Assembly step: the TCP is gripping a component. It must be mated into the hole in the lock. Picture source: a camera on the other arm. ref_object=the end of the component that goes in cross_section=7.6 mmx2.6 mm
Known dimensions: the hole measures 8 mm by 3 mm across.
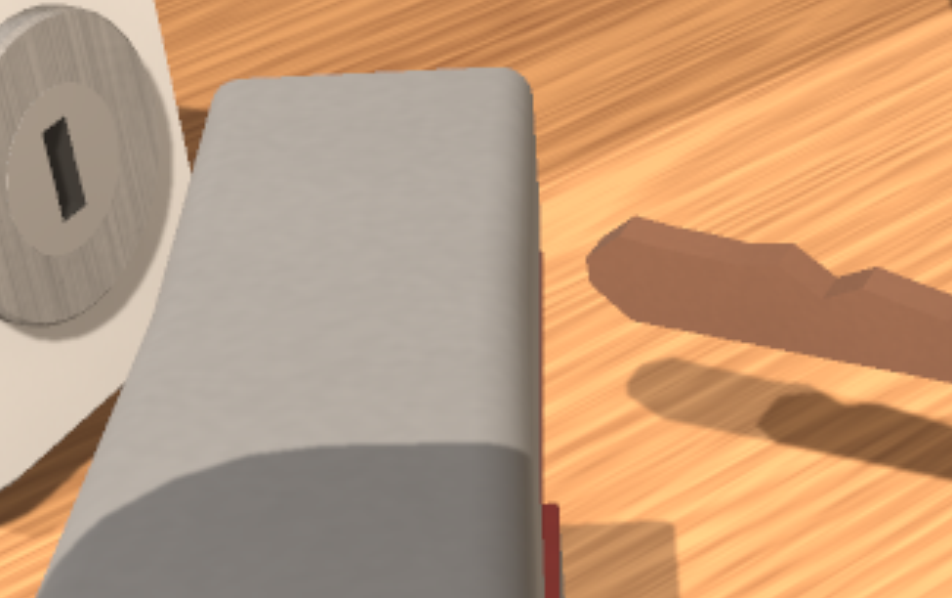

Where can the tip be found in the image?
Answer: [596, 260]
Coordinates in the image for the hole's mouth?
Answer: [64, 169]
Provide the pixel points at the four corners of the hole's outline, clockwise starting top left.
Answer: [40, 132], [64, 115], [86, 204], [63, 223]
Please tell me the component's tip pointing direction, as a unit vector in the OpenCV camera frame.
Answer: [-0.87, -0.19, 0.45]
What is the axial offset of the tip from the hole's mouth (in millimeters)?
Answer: 44.9 mm
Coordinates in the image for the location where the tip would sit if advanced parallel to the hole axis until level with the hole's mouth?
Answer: [96, 168]
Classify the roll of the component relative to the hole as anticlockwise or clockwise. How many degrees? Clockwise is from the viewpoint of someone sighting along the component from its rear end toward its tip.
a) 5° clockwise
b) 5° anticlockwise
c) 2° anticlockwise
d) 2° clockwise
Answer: b
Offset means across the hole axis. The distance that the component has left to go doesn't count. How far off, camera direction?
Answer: 3.9 mm too far from the camera.
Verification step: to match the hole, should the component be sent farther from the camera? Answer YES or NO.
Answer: NO
